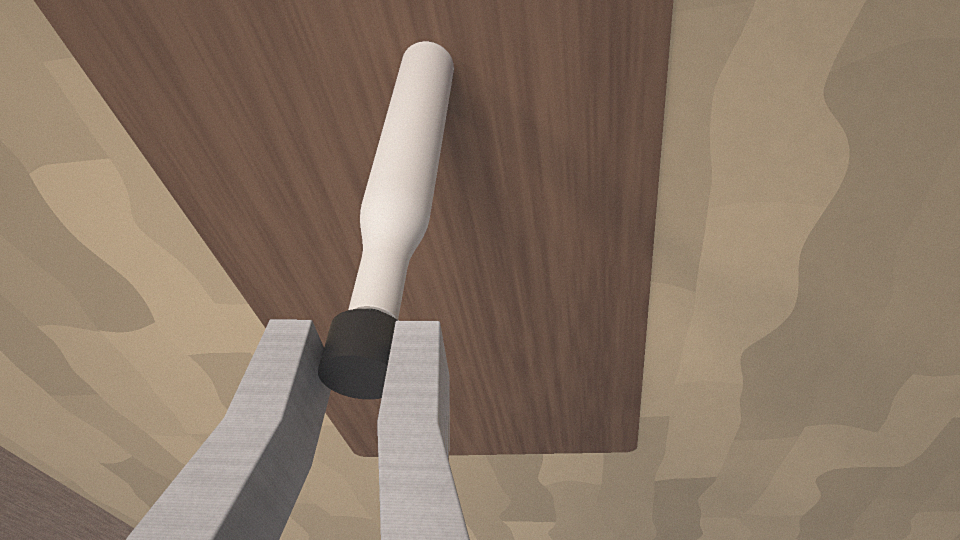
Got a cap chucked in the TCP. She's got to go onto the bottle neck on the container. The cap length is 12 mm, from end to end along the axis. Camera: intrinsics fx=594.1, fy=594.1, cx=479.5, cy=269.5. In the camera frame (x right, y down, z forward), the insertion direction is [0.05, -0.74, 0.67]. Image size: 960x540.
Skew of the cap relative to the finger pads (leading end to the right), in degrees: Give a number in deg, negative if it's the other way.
0
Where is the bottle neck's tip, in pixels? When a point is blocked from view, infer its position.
[371, 321]
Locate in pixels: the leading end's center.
[369, 331]
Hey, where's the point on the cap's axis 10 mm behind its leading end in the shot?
[361, 369]
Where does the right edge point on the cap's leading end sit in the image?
[407, 339]
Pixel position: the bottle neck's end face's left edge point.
[346, 316]
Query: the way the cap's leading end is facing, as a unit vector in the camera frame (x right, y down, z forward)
[0.05, -0.74, 0.67]
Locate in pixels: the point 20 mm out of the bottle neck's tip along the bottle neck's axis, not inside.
[355, 398]
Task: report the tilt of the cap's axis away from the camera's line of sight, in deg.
55
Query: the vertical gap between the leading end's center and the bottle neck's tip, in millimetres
3.1
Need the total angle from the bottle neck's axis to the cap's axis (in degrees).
0
